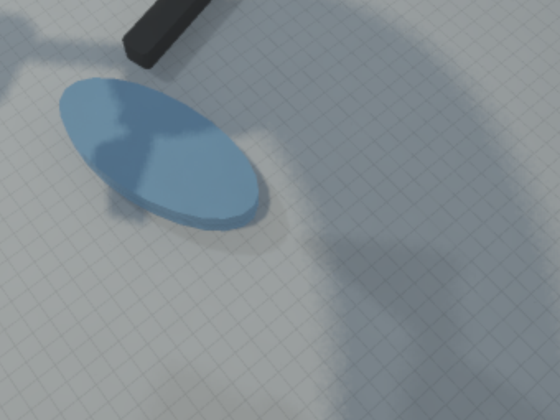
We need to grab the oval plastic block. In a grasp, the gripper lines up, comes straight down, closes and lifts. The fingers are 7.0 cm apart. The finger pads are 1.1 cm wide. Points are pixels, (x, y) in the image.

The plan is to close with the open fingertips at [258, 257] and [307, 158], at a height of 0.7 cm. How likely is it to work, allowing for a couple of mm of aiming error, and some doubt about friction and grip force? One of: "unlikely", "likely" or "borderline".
unlikely
